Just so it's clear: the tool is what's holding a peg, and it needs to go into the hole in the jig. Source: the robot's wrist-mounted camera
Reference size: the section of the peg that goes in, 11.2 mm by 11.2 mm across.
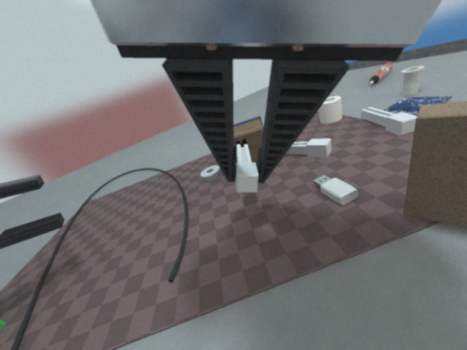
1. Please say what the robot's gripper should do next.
Tilt the peg's back end 3° to the left, pivoting on its tip. Twist it 20° anticlockwise, as seen from its back end. Then push it straight in.
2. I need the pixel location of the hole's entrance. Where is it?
[242, 145]
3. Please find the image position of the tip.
[242, 149]
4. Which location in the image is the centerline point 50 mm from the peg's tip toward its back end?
[245, 170]
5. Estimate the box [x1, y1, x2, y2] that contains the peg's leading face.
[236, 144, 247, 154]
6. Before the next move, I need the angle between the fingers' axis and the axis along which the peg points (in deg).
68°
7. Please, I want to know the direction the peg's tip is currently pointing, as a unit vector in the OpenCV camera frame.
[-0.01, -0.48, 0.88]
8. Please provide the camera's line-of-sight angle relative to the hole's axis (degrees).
21°
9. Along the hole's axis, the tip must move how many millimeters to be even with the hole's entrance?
Unclear from this far: roughly 0 to 18 mm. A closer look would settle it.
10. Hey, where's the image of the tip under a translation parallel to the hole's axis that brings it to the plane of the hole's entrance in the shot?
[242, 145]
